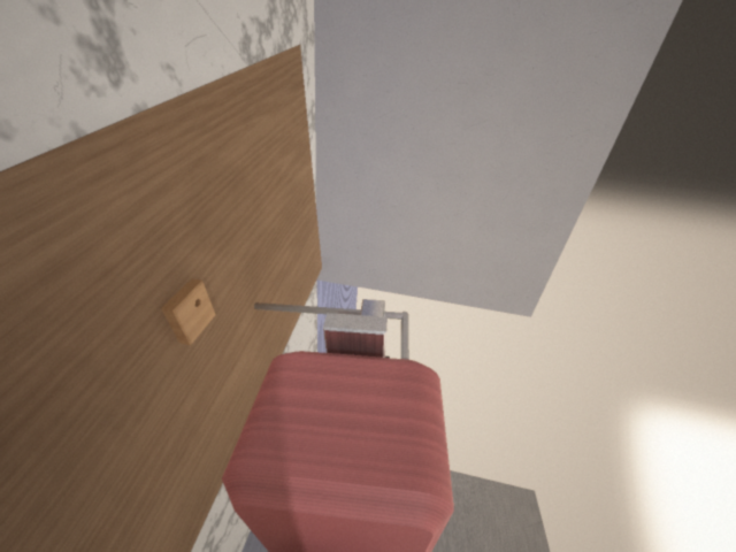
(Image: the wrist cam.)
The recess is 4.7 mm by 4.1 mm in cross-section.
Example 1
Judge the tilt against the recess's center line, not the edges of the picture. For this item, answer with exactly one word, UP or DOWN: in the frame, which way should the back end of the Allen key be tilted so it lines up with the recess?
DOWN

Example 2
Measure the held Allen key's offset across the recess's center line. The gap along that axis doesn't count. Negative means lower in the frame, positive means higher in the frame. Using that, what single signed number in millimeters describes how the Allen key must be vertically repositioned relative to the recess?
-4 mm

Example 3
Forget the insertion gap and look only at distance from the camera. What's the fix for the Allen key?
Move it toward the camera.

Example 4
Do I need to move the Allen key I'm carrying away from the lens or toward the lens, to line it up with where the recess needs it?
I need to move it toward the lens.
